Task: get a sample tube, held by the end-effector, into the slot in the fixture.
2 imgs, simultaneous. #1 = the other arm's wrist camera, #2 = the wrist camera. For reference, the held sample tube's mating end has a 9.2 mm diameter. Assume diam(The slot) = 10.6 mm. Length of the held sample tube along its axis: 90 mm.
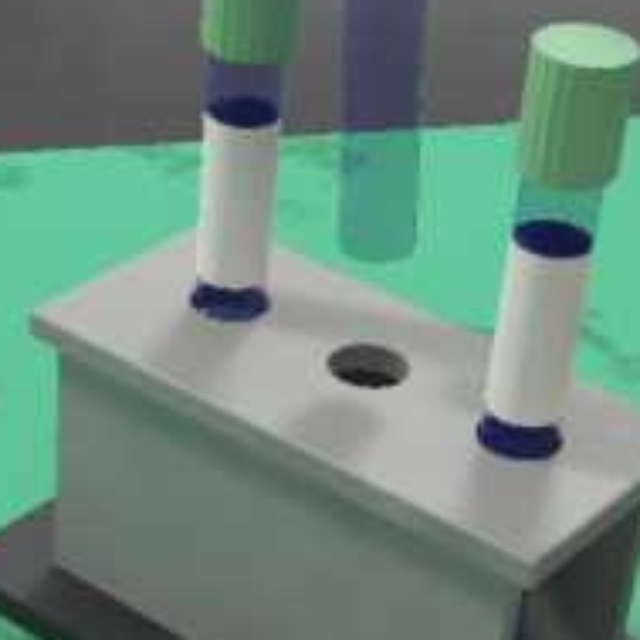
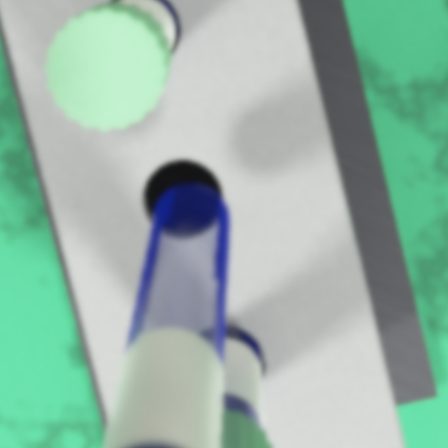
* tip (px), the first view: (376, 250)
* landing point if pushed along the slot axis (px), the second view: (196, 191)
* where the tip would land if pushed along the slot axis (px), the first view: (362, 373)
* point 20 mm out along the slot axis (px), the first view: (385, 223)
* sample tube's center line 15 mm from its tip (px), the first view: (381, 129)
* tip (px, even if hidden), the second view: (192, 218)
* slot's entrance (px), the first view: (368, 366)
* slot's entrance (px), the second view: (182, 199)
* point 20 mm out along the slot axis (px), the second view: (176, 231)

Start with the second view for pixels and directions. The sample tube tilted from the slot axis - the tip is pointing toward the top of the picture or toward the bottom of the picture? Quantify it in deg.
up, 7°

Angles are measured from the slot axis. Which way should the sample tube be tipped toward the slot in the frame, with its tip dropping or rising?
dropping

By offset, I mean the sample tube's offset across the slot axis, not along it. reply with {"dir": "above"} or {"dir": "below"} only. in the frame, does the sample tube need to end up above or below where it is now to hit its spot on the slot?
{"dir": "below"}

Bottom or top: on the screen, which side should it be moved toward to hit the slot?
bottom

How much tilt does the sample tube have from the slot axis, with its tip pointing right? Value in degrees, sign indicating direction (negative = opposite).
1
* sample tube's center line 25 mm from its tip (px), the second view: (182, 296)
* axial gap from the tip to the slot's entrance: 17.3 mm

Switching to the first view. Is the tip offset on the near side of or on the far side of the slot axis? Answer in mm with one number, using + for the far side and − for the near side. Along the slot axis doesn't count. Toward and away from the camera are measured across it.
-1.9
